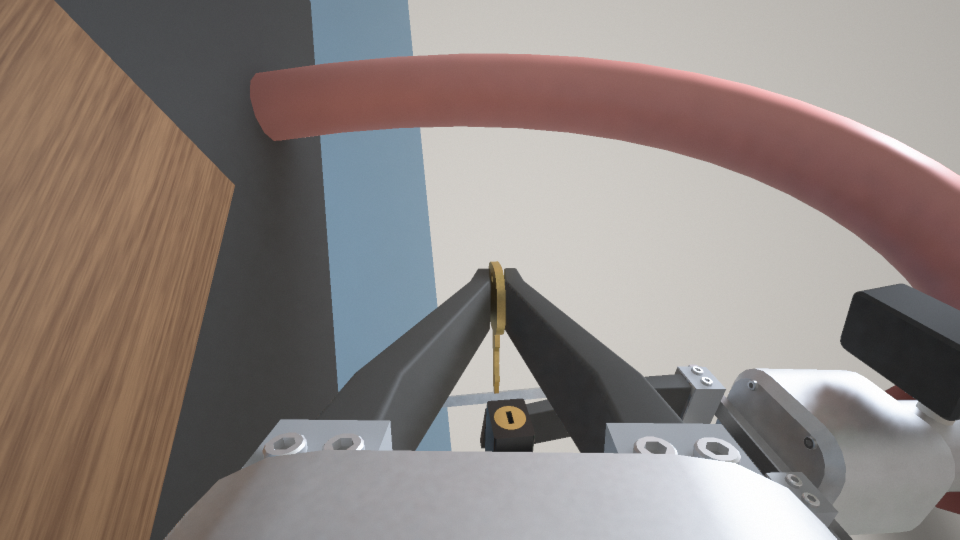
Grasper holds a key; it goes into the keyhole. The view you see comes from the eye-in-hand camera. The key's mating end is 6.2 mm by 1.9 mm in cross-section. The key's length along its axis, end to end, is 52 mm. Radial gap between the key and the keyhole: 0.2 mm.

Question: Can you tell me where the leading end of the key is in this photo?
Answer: [496, 392]
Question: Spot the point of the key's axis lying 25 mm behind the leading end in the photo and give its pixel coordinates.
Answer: [496, 333]
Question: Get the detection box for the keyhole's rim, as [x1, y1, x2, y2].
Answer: [505, 411, 514, 424]
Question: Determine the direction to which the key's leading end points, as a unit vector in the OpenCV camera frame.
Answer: [0.01, 0.97, 0.26]
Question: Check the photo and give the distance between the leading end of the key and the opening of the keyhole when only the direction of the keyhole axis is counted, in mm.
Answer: 6.2
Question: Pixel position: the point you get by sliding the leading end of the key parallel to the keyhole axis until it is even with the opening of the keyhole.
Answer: [495, 404]
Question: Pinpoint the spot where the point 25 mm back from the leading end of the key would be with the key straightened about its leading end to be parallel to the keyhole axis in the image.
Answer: [499, 339]
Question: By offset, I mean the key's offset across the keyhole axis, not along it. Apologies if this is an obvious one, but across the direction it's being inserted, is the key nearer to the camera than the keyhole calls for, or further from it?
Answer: further
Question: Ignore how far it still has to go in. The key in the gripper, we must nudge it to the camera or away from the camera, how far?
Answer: To the camera, 6.4 mm.
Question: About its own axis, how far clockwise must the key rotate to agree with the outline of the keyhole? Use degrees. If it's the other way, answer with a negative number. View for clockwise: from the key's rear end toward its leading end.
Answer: -2
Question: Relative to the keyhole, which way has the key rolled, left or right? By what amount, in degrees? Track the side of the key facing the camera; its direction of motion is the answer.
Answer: 2° left
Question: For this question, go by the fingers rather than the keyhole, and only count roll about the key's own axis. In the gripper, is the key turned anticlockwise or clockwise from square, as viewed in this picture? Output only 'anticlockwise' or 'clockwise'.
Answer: anticlockwise
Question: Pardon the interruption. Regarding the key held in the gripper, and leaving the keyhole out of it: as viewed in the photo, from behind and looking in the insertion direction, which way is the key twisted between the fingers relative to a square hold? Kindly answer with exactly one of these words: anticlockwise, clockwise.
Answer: anticlockwise
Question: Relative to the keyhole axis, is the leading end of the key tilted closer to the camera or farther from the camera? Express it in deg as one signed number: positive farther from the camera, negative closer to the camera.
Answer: -11
